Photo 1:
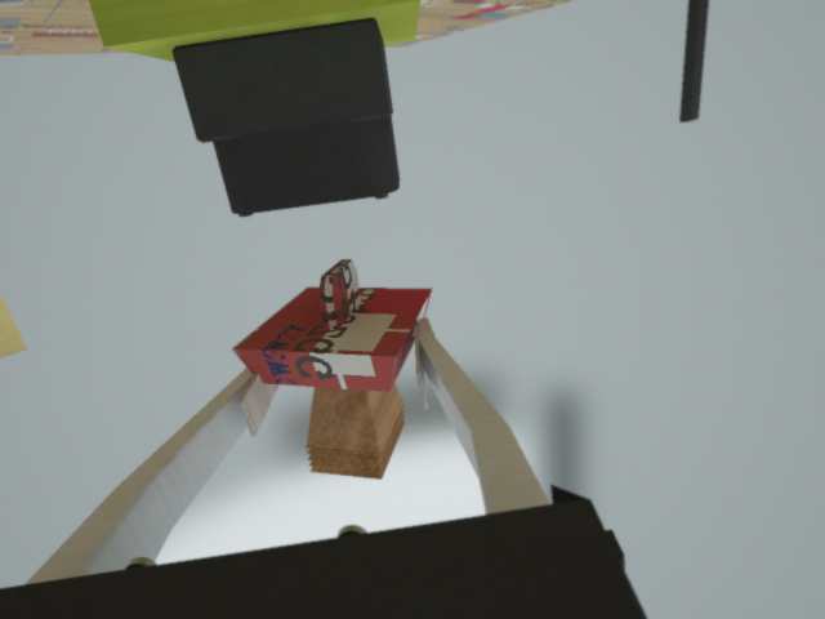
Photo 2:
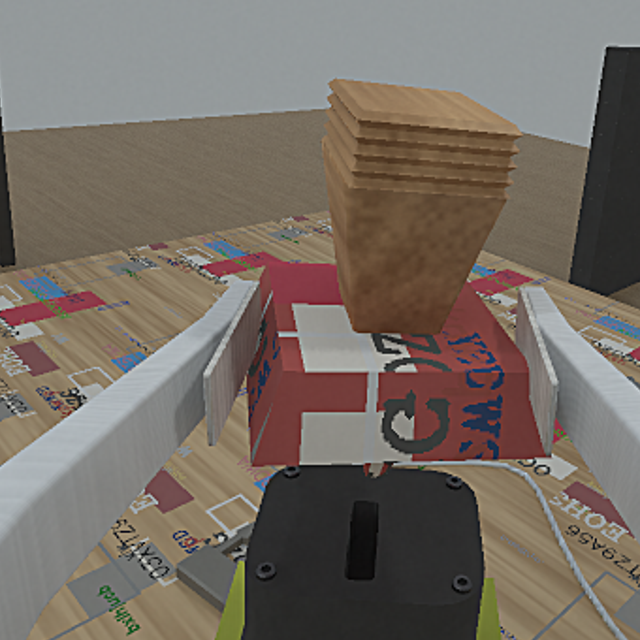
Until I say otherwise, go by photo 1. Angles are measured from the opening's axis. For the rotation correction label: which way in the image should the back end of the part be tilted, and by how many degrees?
Right, 3°
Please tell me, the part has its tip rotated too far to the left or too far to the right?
Too far to the right.
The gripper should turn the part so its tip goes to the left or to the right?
So the tip goes to the left.
